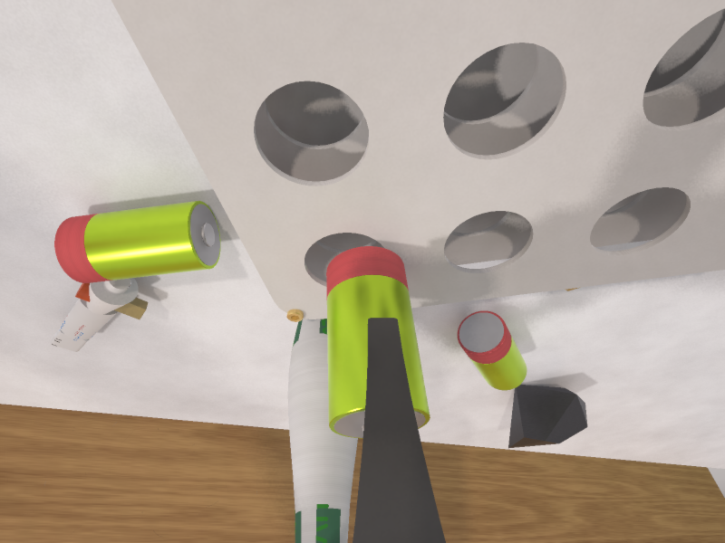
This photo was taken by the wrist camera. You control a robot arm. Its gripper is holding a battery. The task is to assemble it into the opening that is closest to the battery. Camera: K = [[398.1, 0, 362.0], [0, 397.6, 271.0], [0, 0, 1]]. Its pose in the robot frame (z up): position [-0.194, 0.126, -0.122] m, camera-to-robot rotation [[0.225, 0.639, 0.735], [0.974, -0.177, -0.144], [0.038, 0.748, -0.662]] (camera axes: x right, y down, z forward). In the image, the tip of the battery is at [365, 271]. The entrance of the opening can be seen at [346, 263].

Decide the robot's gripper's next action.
Swing the battery's back end 3° nearer to the camera, pivoting on its tip. Move the battery 6.1 mm to the left and 2.1 mm nearer to the camera. Then slide it straight in.
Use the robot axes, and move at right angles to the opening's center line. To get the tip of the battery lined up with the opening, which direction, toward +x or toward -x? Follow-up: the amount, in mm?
3.4 mm -x
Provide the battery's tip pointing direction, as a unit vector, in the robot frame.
[-0.06, -0.02, -1.00]
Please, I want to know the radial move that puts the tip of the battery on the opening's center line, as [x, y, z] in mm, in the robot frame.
[-3.4, -5.5, 0.0]
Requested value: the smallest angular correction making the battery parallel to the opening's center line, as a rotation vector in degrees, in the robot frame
[1, -4, 0]
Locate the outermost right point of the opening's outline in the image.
[388, 262]
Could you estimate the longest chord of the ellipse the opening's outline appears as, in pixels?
84
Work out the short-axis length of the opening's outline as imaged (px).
57
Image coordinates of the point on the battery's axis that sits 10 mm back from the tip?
[367, 296]
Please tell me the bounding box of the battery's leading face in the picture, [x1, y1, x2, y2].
[326, 245, 404, 293]
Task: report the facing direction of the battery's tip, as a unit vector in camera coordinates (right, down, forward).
[-0.07, -0.79, 0.62]
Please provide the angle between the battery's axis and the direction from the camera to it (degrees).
52
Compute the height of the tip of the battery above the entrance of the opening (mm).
1.9
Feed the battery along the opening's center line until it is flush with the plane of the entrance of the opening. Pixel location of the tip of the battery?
[365, 267]
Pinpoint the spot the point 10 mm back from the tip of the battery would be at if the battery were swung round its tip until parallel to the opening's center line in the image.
[366, 294]
